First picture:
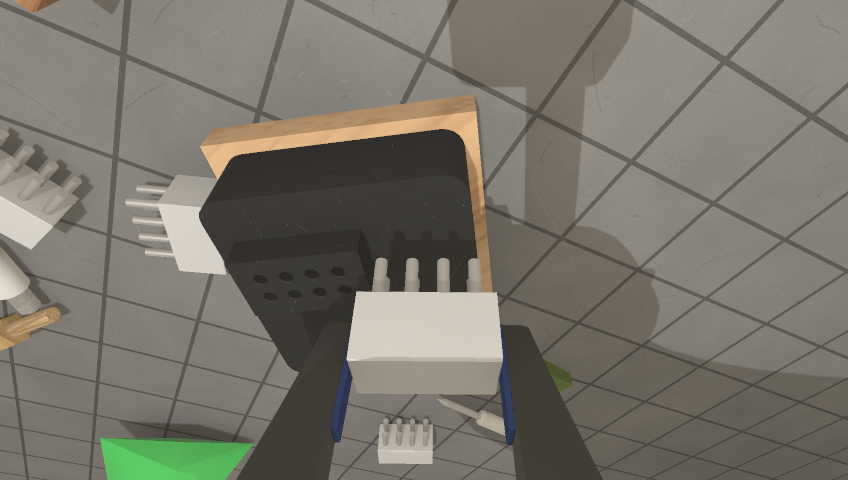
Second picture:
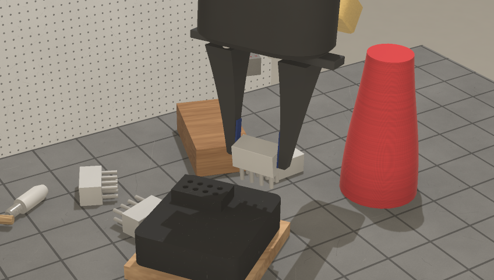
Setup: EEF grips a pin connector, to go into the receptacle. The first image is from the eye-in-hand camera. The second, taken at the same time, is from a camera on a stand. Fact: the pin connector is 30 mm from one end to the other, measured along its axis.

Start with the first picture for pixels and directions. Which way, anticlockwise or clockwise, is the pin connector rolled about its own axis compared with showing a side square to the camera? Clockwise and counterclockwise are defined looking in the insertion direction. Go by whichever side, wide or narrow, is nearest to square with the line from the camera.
Anticlockwise
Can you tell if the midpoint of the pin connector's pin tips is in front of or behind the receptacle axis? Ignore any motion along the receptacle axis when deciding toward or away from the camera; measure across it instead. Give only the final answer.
In front
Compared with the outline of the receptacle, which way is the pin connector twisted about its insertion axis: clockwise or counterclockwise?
It's twisted clockwise.
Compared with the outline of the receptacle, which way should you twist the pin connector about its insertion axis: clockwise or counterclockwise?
Twist it counterclockwise.
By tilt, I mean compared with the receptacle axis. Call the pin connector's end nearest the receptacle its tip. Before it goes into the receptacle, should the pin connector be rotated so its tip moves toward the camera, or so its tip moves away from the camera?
It should be rotated so its tip moves away from the camera.
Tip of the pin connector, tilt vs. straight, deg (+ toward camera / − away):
6°
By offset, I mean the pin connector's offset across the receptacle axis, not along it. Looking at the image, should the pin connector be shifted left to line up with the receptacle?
Yes
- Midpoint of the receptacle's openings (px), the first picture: (303, 285)
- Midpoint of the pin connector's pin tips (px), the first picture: (428, 271)
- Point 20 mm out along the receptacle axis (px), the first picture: (287, 339)
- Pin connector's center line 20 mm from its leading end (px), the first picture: (426, 338)
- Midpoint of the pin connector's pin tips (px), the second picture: (259, 180)
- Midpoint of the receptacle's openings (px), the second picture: (202, 187)
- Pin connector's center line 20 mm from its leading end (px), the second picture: (258, 157)
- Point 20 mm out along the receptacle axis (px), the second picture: (202, 163)
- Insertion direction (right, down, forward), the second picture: [-0.01, 0.88, 0.48]
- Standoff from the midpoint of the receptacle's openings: 10.0 mm
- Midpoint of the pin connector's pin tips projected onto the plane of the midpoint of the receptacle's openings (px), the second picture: (259, 191)
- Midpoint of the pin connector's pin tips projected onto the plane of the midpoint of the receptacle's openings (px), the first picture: (428, 245)
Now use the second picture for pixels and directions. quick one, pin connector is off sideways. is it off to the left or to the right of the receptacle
to the right
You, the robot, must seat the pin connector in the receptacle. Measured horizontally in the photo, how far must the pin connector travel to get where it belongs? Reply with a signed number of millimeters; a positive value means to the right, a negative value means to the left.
-41.3 mm
